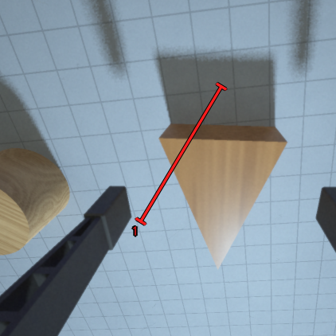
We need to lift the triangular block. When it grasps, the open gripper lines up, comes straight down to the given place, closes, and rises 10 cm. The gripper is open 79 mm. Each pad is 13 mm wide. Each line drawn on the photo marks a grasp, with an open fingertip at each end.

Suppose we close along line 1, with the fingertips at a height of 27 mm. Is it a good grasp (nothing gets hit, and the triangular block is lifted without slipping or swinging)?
No
